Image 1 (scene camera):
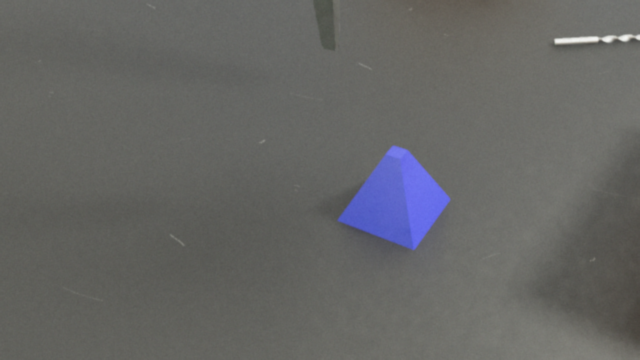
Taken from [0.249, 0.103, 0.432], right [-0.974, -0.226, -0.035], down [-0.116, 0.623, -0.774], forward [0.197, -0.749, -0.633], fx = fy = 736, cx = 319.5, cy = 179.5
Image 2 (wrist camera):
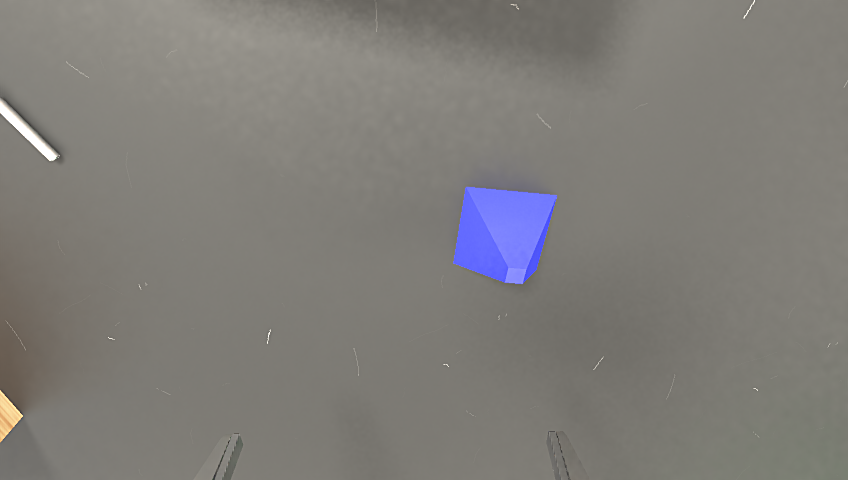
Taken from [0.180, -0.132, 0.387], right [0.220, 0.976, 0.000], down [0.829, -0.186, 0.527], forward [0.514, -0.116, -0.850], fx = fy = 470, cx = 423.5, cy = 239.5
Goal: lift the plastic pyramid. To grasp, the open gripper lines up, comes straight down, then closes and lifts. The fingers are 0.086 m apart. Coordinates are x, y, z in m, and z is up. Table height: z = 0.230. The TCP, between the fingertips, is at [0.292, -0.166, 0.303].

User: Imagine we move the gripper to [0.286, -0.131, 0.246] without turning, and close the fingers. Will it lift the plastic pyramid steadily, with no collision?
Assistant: No

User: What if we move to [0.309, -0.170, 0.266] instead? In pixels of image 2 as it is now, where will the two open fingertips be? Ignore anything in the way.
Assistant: [284, 378] and [517, 376]

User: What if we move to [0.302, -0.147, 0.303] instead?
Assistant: [317, 450] and [616, 448]

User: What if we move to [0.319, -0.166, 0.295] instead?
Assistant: [285, 467] and [548, 465]
